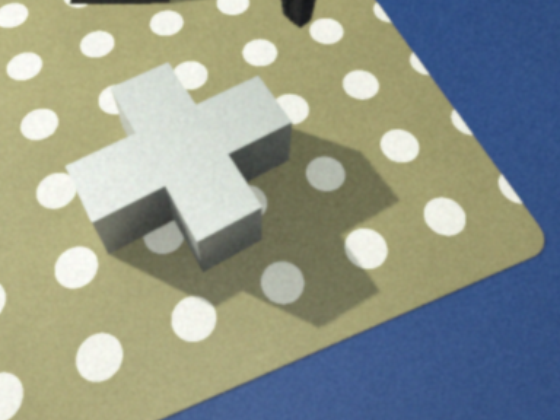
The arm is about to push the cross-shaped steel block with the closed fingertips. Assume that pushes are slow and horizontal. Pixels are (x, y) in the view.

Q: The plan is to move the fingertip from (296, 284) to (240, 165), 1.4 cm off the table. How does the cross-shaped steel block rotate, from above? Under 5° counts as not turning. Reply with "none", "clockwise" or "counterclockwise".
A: counterclockwise
